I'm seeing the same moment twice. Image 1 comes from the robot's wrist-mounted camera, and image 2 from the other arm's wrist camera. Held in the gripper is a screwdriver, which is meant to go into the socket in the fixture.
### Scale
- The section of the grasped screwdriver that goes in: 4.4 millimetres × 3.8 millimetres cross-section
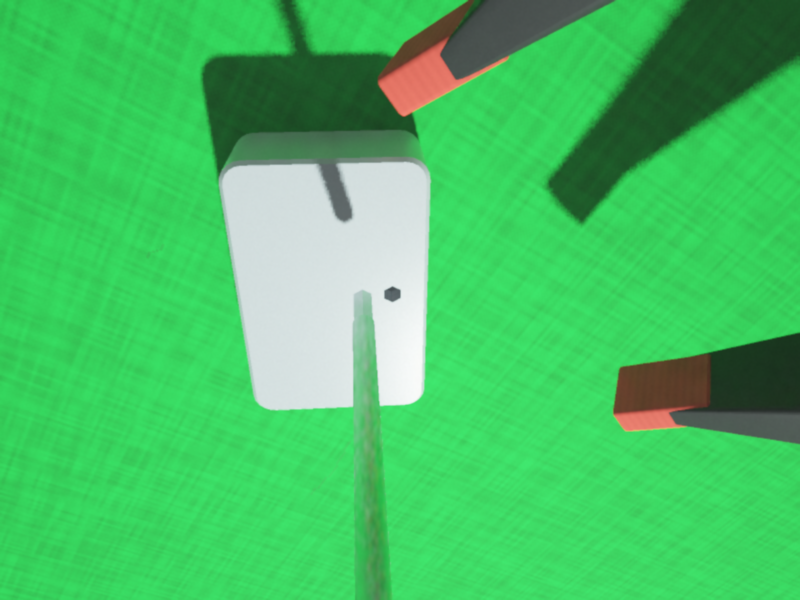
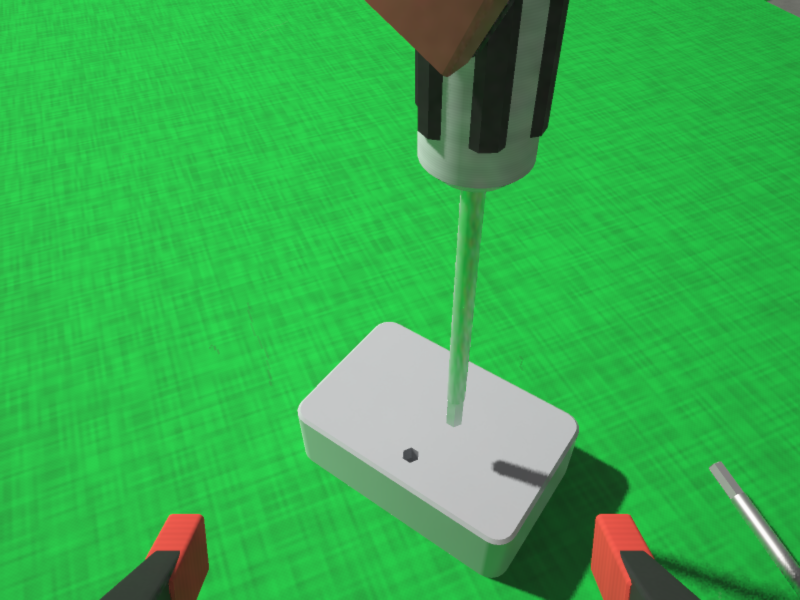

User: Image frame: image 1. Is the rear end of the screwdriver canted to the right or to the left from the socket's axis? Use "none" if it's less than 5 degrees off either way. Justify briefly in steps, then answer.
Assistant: Tip at (362,297)
50 mm back along its center line: (369,481)
If it were straight, that would be at (368,481)
The difference has a component of 1.2 px to the right
At about 7.11 px/mm, that's 1.2 / 7.11 = 0.2 mm
Its rear end leans asin(0.2 / 50) = 0° that way
So: none
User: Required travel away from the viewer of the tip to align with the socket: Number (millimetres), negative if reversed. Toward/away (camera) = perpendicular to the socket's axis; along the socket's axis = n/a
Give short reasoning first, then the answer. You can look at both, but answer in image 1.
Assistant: Image 1: tip at (362,297), socket at (392,294)
Image 2: tip at (453,420), socket at (410,455)
Let g be the gap along the axis, d the offset away from image 1's camera, and s the offset to the right in image 1
s ≈ -6.7 mm
In image 1 it looks 0.0 mm out along the axis: 0.52 g + 0.85 d + 0.04 s = 0.0
In image 2 it looks 10.8 mm across the axis (right is positive): -0.85 d - 0.53 s = 10.8
Solving: g = 14.5 mm, d = -8.5 mm
So: 8.5
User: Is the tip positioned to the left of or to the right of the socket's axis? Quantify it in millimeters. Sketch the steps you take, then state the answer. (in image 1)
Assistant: Tip at (362,297), socket at (392,294)
Gap along the axis ≈ 14.5 mm
Pushed straight in, it lands at (361,265)
Its miss has a component of 28.7 px to the left
Scale that way ≈ 4.25 px/mm
Offset = 28.7 / 4.25 = 6.8 mm
So: 6.8 mm left
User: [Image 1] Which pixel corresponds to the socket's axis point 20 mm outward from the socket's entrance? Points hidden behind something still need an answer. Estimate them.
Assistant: (398,343)
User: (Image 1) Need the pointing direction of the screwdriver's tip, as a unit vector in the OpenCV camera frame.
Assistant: [-0.06, -0.53, 0.84]
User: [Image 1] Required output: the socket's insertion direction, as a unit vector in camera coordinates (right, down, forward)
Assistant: [-0.06, -0.53, 0.84]
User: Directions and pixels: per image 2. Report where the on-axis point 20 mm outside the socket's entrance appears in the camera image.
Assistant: (410,411)
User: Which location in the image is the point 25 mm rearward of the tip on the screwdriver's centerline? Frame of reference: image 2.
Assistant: (459,357)
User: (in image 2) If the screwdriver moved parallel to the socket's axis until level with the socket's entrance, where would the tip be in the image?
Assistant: (451,451)
